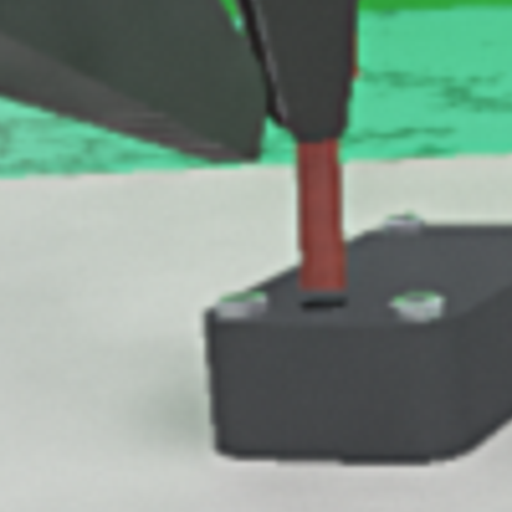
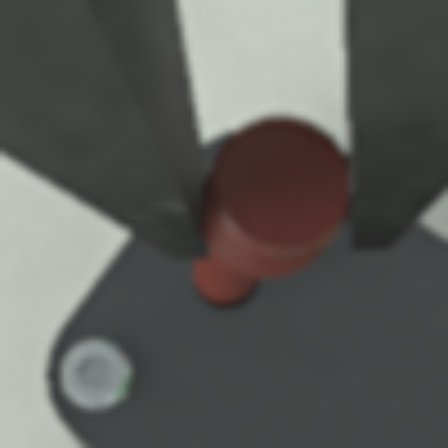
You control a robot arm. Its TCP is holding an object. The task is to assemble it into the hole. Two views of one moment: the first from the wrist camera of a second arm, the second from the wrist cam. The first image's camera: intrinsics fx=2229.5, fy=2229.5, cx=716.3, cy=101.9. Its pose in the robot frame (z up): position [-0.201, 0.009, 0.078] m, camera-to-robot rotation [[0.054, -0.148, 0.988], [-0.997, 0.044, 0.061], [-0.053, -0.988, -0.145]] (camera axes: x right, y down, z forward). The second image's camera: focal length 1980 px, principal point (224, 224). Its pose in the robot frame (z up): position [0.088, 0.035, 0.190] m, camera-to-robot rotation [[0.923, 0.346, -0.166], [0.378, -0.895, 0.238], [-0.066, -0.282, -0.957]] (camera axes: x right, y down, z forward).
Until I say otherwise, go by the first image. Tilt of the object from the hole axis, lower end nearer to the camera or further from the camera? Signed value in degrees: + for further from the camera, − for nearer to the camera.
-11
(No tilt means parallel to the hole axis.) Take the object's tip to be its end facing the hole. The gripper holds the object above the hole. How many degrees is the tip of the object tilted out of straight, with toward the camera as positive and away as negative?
+11°
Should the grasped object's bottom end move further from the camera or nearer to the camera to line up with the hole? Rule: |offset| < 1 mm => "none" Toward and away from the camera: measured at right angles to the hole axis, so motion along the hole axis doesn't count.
none
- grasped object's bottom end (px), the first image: (323, 288)
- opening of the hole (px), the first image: (324, 304)
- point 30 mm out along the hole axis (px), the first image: (304, 58)
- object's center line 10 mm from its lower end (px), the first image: (320, 206)
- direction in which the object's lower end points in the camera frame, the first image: [0.05, 1.00, -0.06]
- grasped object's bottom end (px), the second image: (224, 272)
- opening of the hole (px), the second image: (226, 277)
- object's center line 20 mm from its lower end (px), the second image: (256, 225)
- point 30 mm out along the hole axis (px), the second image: (201, 176)
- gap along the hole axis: 1.9 mm
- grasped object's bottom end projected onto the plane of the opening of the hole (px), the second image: (226, 277)
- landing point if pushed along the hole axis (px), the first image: (324, 304)
